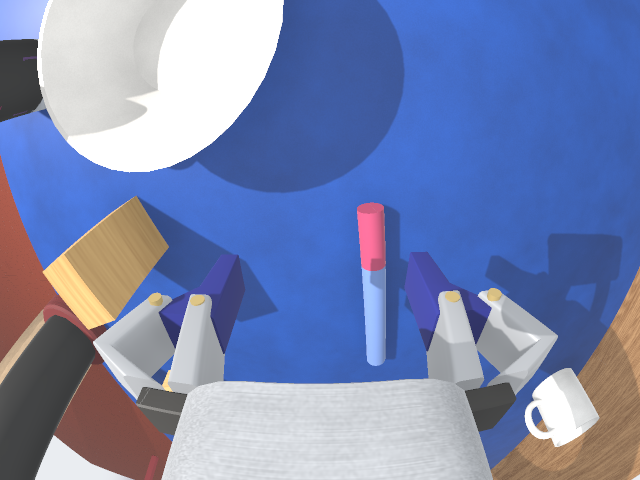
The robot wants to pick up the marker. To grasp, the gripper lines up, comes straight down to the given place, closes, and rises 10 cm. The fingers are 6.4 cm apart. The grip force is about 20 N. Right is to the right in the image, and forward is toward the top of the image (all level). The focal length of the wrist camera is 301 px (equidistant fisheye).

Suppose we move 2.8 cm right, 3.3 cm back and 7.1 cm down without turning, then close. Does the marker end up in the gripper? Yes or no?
Yes

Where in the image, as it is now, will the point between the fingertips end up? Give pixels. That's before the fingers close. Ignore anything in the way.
[366, 250]

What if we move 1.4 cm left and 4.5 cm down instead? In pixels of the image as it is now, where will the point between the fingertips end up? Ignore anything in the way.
[297, 221]

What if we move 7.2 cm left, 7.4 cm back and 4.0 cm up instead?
[177, 435]

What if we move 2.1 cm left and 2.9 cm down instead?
[278, 236]

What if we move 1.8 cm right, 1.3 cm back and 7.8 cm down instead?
[352, 217]

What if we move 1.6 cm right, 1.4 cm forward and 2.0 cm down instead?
[362, 218]

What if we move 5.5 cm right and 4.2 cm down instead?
[430, 225]

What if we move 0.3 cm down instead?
[324, 268]

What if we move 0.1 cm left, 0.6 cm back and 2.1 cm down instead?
[322, 257]
